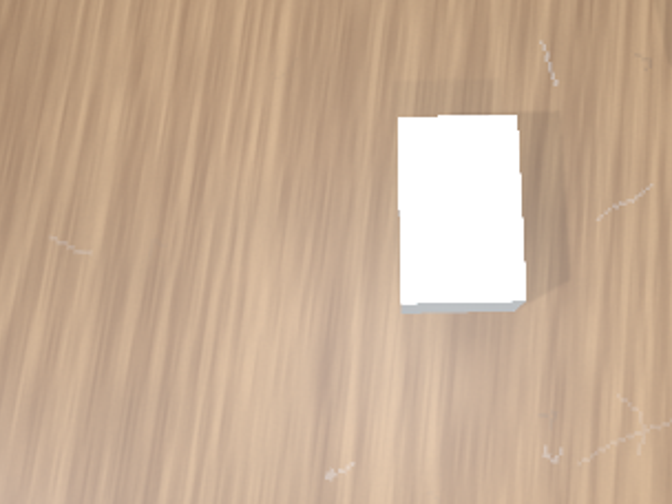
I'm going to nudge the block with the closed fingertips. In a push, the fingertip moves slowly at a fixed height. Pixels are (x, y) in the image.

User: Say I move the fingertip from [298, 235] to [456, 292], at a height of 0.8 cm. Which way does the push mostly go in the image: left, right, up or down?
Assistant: right

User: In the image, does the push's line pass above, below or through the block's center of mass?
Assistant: Below it

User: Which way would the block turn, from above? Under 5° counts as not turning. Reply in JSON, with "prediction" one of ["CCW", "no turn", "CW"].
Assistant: {"prediction": "CCW"}
